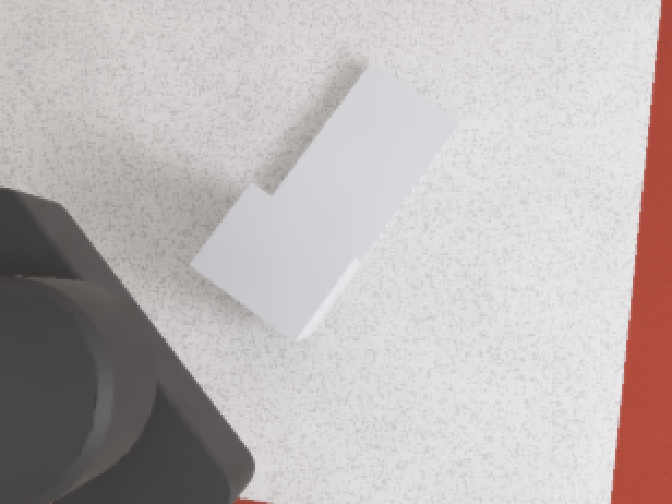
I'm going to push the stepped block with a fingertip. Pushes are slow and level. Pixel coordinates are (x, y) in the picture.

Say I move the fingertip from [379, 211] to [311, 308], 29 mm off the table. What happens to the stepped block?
It slides, and turns clockwise by about 30° (seen from above).
